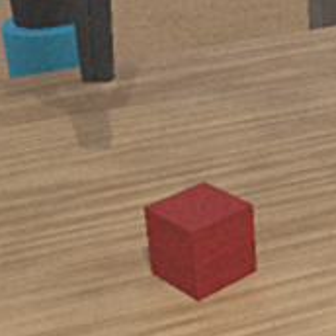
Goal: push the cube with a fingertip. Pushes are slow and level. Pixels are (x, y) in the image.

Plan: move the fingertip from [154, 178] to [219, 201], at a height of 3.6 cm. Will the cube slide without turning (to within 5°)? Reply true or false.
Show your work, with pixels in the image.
In the image, it goes mostly right.
The center of mass is at [201, 239]. Projected to the push's height, it's at [198, 213].
The push's line passes above the center of mass.
Pushing right, above the center of mass, turns it clockwise.
Answer: false
